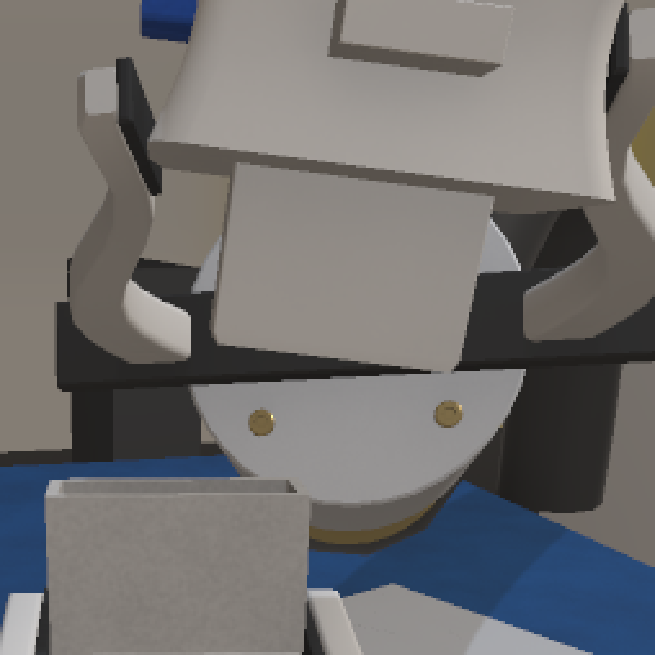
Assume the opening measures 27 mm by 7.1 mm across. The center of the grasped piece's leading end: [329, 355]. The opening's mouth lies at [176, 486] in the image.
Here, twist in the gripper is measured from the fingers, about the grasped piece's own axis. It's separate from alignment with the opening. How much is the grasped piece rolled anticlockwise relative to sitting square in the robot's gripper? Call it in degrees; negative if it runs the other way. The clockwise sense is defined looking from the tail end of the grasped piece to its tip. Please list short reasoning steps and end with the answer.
Across its tip, its midline runs from [215, 341] to [443, 370]
Square in the fingers, that would run from [216, 340] to [446, 371]
So it's rolled about 10° anticlockwise
Answer: +10
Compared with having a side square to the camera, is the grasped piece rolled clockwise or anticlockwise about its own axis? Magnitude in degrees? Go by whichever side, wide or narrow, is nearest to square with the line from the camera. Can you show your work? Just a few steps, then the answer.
Across its tip, its midline runs from [215, 341] to [443, 370]
Square to the camera, that would run from [216, 340] to [446, 371]
So it's rolled about 10° anticlockwise
Answer: Anticlockwise, 10°
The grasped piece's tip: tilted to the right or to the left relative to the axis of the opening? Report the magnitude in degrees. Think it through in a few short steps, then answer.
Tip at [329, 355]
30 mm back along its center line: [381, 52]
If it were straight, that would be at [345, 49]
The difference has a component of 36.9 px to the right
At about 10.06 px/mm, that's 36.9 / 10.06 = 3.7 mm
Its tail end leans asin(3.7 / 30) = 7° that way, so its tip points to the left
Answer: Left, 7°
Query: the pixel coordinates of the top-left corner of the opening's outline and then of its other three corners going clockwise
[61, 481], [288, 479], [297, 492], [57, 494]
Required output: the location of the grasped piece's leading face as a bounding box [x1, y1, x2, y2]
[214, 339, 451, 373]
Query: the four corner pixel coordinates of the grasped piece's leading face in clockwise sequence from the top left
[214, 339], [435, 367], [451, 373], [217, 343]
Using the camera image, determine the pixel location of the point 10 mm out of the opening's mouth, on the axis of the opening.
[176, 399]
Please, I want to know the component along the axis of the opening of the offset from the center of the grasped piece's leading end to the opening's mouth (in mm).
14.8 mm
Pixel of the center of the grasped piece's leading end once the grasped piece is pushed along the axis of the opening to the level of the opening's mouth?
[323, 487]
